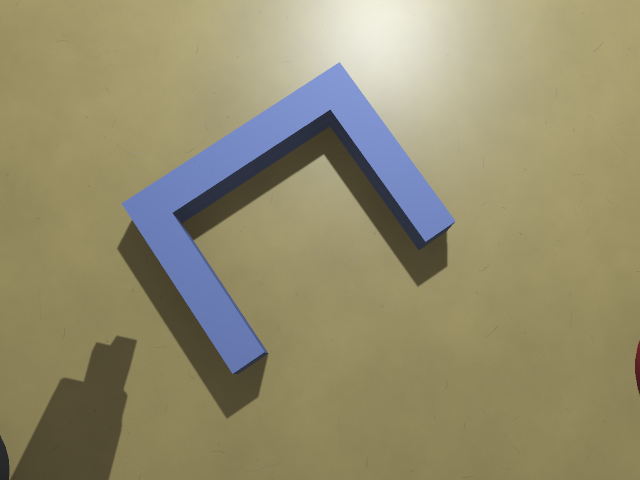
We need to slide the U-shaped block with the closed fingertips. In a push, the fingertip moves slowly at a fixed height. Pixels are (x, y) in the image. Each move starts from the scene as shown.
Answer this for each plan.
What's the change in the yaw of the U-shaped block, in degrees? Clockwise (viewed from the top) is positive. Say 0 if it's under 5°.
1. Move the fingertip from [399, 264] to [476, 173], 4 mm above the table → -29
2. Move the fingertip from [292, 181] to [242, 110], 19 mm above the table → -13
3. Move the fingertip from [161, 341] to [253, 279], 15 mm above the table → -11
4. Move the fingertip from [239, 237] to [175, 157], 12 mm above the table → 17
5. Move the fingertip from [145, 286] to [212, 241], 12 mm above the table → 0
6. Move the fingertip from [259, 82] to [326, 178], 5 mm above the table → 27
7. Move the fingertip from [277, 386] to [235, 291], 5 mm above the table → 16
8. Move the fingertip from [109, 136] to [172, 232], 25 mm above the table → -16
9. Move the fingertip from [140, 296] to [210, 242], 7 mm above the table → 0
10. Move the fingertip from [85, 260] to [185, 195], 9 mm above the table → 10
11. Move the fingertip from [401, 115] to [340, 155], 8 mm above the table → 0
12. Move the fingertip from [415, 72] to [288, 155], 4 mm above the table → -10
